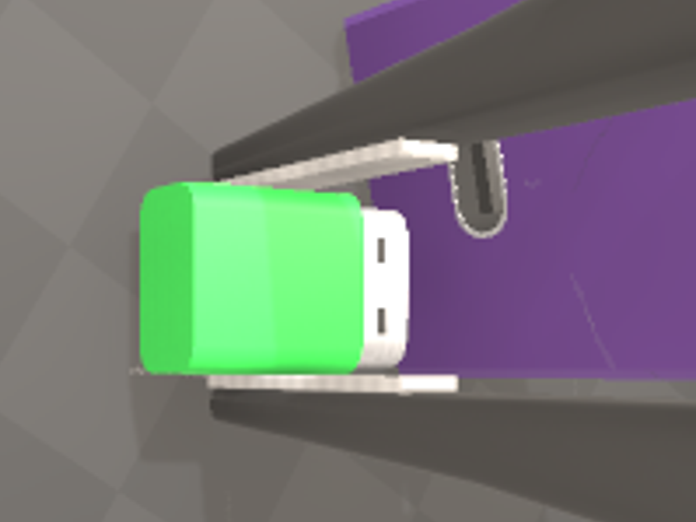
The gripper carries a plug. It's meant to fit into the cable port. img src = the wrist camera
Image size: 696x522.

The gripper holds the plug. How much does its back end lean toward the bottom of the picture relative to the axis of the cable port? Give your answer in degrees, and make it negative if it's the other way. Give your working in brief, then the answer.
Tip at [389, 288]
30 mm back along its center line: [182, 280]
If it were straight, that would be at [188, 333]
The difference has a component of 53.3 px toward the top of the picture
At about 8.84 px/mm, that's 53.3 / 8.84 = 6.0 mm
Its back end leans asin(6.0 / 30) = 12° that way, so its tip points toward the bottom of the picture
Final answer: -12
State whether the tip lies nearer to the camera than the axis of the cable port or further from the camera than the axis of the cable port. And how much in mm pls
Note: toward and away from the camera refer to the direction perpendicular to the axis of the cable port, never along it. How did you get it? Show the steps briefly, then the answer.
Tip at [389, 288], cable port at [472, 148]
Gap along the axis ≈ 5.3 mm
Pushed straight in, it lands at [421, 281]
Its miss has a component of 73.0 px further from the camera
Scale that way ≈ 5.76 px/mm
Offset = 73.0 / 5.76 = 12.7 mm
Final answer: further, 12.7 mm
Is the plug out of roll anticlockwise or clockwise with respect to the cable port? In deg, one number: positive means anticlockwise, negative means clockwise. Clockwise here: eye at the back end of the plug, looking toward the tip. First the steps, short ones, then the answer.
Across its tip, its midline runs from [389, 365] to [389, 210]
Matched to the cable port, that would run from [389, 365] to [389, 210]
So it's rolled about 0°
Final answer: 0
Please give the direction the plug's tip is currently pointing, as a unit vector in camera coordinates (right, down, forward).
[0.87, 0.00, 0.49]
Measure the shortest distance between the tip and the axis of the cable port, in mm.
19.3 mm
